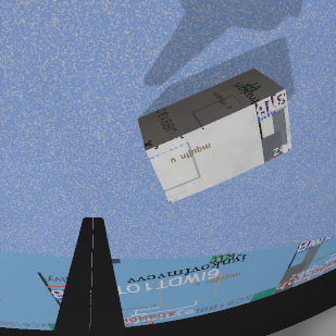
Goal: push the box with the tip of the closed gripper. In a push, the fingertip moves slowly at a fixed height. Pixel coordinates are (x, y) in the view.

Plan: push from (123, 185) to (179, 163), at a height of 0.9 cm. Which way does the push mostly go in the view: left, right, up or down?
right

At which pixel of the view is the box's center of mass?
(216, 134)

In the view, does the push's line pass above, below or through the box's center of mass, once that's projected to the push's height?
Below it

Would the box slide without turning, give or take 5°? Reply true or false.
false
